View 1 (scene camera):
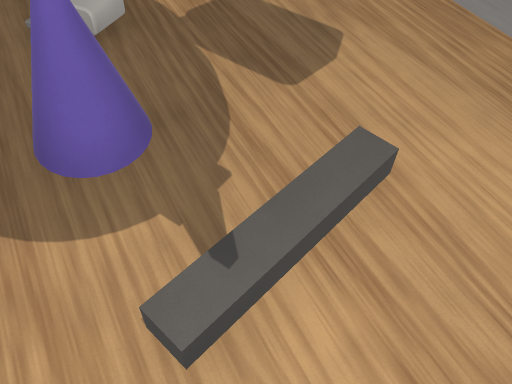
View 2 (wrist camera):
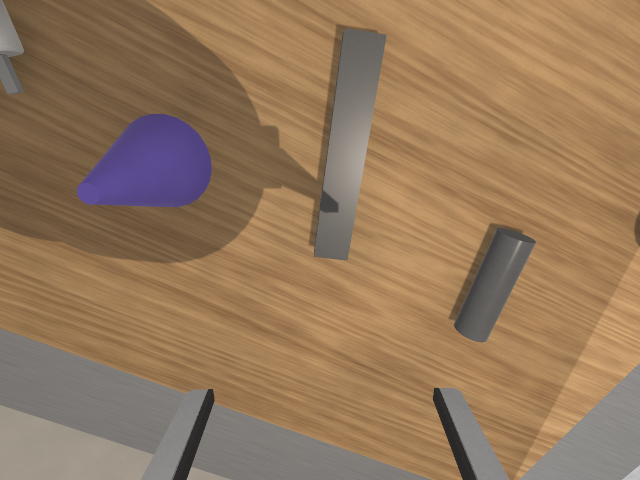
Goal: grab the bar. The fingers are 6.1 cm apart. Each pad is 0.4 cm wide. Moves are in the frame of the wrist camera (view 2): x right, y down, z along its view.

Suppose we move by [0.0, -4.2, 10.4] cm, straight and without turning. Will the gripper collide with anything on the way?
No

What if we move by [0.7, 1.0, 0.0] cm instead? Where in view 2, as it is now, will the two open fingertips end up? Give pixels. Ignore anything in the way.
[238, 431] and [457, 430]

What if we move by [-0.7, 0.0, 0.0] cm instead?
[188, 394] and [406, 392]
